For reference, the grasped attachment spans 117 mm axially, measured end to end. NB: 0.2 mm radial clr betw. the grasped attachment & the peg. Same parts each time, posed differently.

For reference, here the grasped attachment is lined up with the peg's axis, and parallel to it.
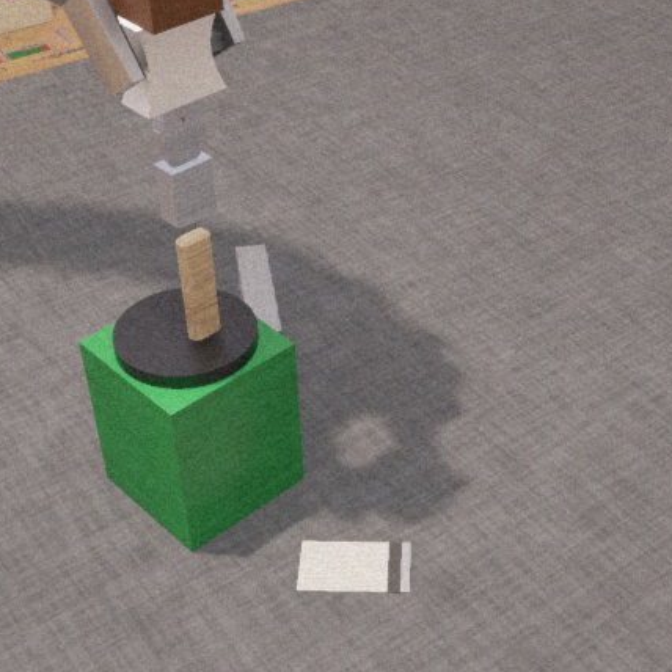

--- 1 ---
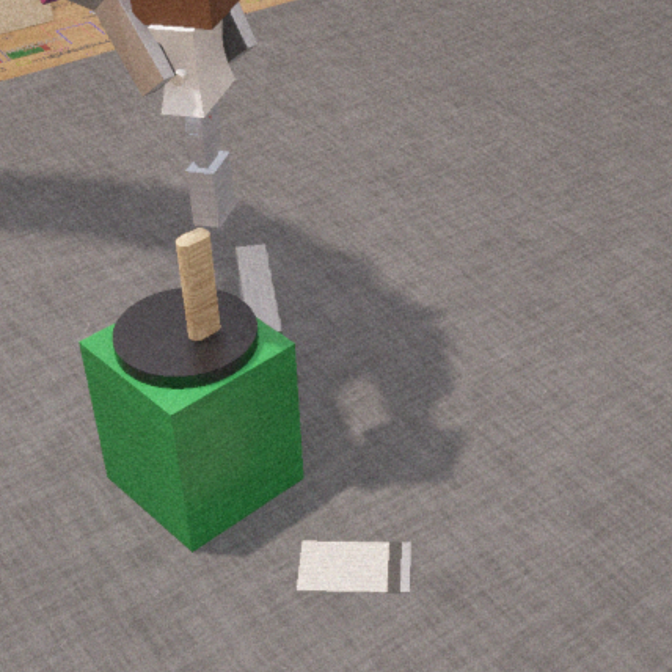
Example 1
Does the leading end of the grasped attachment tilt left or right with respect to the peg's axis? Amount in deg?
1.0° right
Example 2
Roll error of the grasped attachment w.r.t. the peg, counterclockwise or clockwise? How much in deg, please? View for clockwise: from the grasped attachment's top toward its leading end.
32.2° counterclockwise
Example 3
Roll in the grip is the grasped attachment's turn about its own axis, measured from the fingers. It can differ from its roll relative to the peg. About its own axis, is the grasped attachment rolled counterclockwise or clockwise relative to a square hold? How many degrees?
31.4° counterclockwise

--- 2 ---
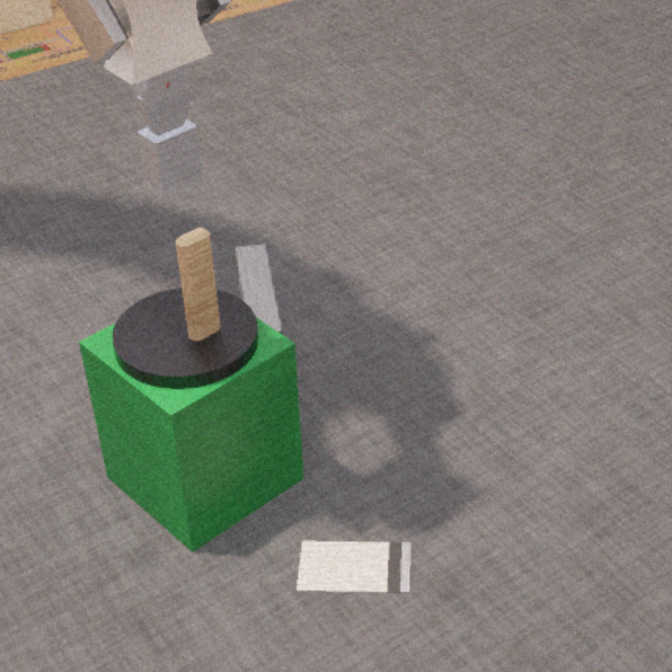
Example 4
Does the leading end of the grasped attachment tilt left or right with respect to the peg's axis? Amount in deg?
0.6° left
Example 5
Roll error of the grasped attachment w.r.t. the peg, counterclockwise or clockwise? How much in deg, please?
0.0°
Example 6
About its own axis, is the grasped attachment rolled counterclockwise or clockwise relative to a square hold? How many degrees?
0.0°

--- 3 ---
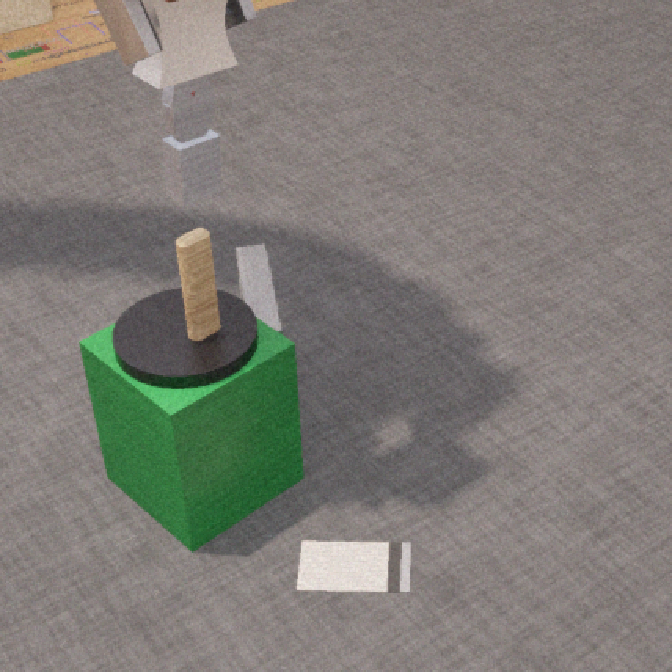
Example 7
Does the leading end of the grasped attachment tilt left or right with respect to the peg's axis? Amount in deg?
2.5° left
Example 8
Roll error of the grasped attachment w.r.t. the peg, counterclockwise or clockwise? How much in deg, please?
1.1° clockwise
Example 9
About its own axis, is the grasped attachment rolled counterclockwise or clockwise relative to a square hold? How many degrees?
0.0°

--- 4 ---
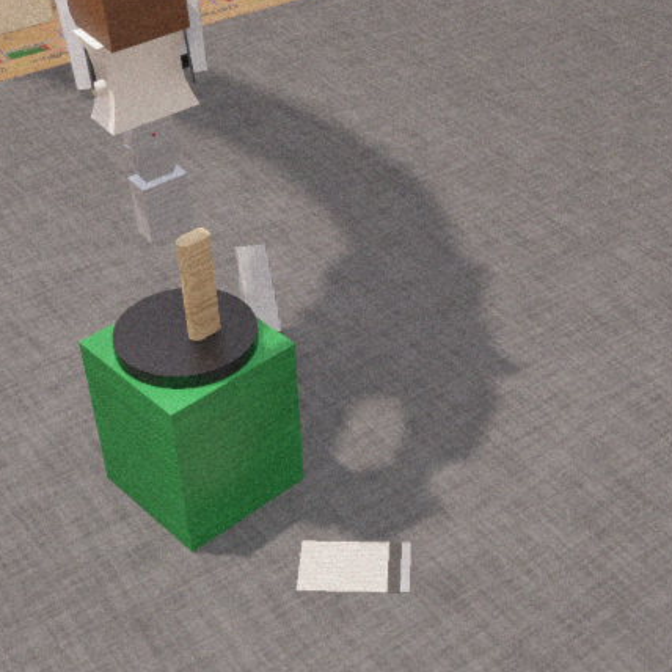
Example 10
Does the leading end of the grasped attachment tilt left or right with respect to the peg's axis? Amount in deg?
1.6° right
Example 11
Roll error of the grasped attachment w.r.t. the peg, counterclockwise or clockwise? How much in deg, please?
6.5° clockwise
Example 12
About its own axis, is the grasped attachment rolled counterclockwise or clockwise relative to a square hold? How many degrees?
26.2° counterclockwise

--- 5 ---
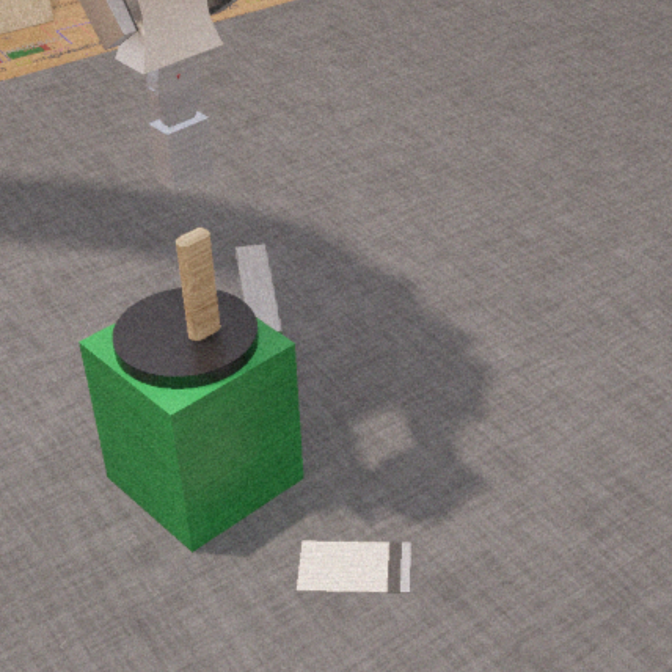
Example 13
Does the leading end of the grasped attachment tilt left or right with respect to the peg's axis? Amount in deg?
0.1° left
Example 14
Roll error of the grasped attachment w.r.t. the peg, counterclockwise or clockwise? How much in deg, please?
0.0°
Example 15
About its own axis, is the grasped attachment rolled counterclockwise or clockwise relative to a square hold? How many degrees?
3.2° counterclockwise
